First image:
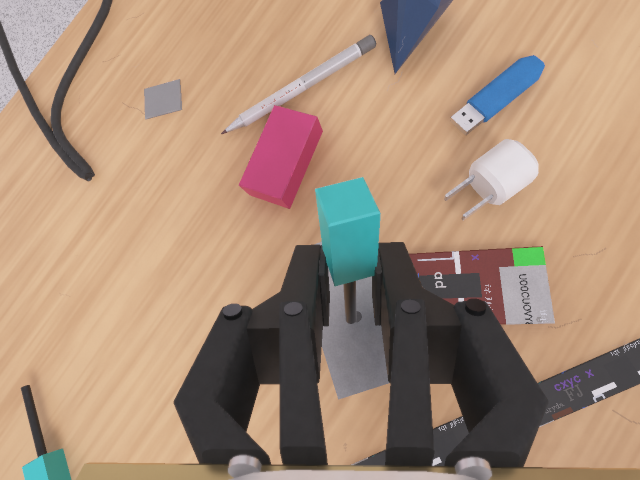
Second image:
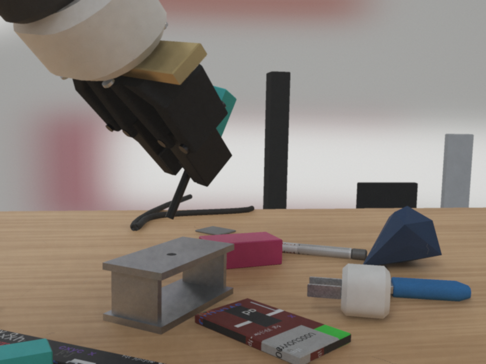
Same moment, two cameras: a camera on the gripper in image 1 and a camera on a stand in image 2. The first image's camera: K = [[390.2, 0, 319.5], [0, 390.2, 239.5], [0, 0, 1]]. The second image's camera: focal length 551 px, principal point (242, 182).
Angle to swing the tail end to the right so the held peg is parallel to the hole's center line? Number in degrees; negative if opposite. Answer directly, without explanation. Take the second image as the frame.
-21.8

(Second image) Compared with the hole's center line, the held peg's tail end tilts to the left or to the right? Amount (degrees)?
Right, 21.8°

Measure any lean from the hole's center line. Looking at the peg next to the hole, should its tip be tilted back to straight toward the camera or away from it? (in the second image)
Its tip should be tilted back away from the camera.
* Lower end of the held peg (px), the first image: (350, 318)
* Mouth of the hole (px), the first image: (356, 316)
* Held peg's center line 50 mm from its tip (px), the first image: (348, 243)
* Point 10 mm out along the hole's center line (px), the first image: (353, 315)
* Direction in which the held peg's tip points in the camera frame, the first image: [0.08, 0.59, 0.81]
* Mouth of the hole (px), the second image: (171, 254)
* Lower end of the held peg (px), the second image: (169, 218)
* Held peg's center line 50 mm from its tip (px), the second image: (207, 125)
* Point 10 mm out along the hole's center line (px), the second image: (171, 234)
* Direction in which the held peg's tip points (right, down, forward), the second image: [-0.37, 0.93, -0.08]
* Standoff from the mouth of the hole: 19 mm
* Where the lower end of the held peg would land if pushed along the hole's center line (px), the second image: (169, 254)
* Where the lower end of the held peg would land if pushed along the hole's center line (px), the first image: (356, 320)

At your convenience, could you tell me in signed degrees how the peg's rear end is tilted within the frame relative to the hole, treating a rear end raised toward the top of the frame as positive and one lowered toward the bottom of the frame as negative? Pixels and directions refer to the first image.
+22.5°

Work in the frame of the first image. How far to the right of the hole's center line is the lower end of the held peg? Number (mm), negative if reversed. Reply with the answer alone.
0

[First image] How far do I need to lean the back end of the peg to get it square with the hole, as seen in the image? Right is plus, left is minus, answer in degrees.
-6.2°

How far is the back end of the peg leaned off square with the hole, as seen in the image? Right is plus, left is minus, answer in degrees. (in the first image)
6.2°
